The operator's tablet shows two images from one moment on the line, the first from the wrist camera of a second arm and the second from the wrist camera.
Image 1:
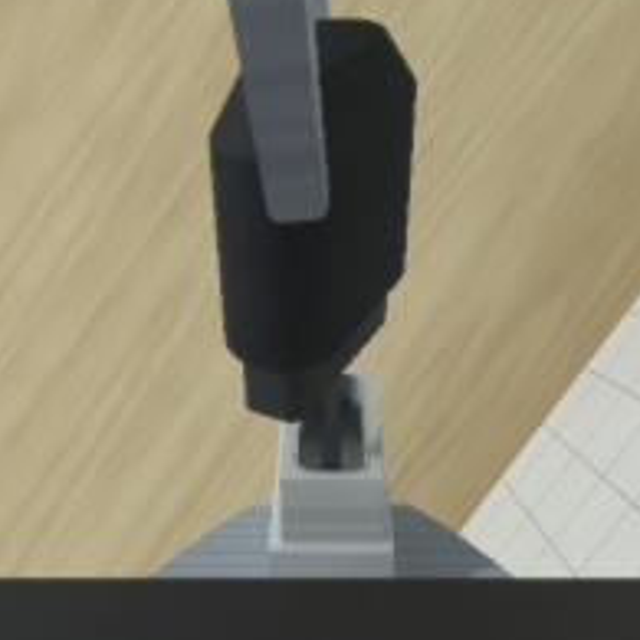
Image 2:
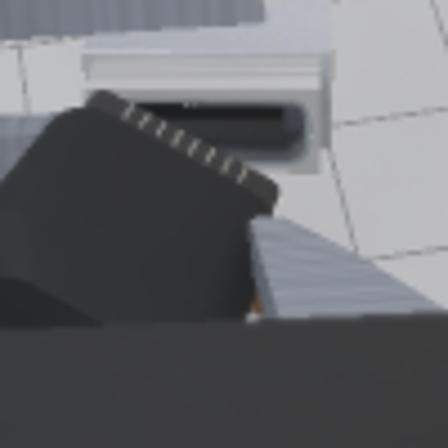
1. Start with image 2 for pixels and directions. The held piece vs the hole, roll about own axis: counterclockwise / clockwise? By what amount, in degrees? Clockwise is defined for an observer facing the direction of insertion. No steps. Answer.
27 degrees clockwise
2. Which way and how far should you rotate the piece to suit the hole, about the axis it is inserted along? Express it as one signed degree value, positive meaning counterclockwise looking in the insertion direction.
+27°
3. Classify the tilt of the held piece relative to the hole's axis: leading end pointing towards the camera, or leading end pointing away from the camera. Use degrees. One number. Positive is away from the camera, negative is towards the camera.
-3
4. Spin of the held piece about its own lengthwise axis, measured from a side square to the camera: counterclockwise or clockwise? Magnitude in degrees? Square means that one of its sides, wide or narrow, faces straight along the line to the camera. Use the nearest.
2 degrees counterclockwise
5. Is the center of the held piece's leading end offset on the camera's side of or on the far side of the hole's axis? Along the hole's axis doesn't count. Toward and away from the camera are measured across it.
camera's side
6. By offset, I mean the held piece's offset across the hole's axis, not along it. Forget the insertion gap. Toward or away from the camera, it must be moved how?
Away from the camera
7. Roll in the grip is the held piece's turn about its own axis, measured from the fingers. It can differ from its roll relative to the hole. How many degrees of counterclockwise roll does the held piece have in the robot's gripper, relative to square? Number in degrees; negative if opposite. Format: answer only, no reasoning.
-24
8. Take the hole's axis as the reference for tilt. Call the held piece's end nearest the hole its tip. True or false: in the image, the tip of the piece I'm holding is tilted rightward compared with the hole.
True
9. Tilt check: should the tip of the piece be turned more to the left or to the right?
left
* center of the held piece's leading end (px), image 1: (320, 360)
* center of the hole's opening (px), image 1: (331, 418)
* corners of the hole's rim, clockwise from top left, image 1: (303, 374), (359, 374), (366, 470), (296, 470)
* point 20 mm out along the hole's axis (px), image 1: (331, 271)
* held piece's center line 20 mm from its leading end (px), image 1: (319, 210)
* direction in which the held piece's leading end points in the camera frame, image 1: [-0.01, 0.78, 0.63]
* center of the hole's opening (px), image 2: (201, 132)
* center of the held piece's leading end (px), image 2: (178, 156)
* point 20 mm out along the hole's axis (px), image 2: (186, 213)
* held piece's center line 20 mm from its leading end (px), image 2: (126, 244)
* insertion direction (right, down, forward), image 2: [0.17, -0.47, 0.87]
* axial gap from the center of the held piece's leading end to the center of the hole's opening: 9 mm
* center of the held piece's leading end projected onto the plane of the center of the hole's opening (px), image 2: (185, 122)
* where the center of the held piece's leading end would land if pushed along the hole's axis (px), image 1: (320, 425)
